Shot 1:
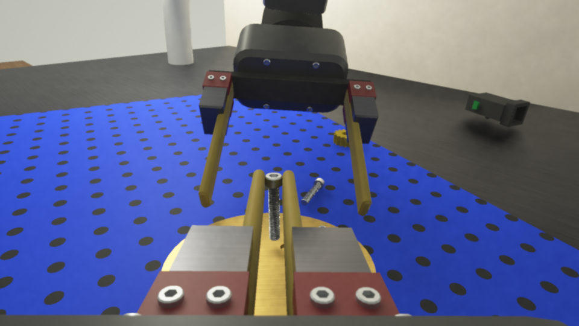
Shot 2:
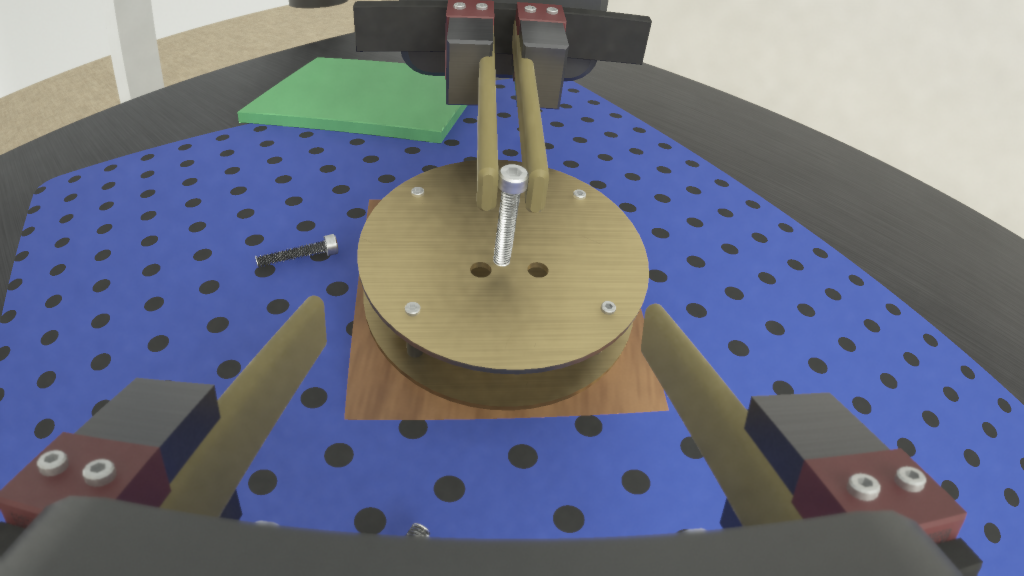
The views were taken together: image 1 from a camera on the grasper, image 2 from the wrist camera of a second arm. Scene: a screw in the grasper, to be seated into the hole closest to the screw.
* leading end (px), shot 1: (274, 238)
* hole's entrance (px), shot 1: (286, 247)
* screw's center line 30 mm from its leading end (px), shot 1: (273, 178)
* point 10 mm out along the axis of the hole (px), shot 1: (287, 228)
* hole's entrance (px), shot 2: (480, 269)
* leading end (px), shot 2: (501, 261)
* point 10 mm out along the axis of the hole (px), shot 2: (482, 245)
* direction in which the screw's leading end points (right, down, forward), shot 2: [-0.11, 0.68, 0.72]
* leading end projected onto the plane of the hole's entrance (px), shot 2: (500, 271)
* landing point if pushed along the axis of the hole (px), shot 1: (274, 246)
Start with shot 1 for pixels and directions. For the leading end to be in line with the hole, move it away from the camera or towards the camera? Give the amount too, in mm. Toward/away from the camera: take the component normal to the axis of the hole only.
towards, 0.4 mm
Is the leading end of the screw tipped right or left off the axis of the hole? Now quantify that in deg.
right, 1°
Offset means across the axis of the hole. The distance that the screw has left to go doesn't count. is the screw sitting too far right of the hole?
no
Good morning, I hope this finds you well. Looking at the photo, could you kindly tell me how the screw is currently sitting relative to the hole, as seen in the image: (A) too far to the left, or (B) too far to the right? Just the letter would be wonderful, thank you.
A
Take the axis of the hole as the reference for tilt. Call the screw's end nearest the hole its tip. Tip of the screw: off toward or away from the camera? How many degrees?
Away, 2°
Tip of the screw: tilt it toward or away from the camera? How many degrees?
Toward, 2°
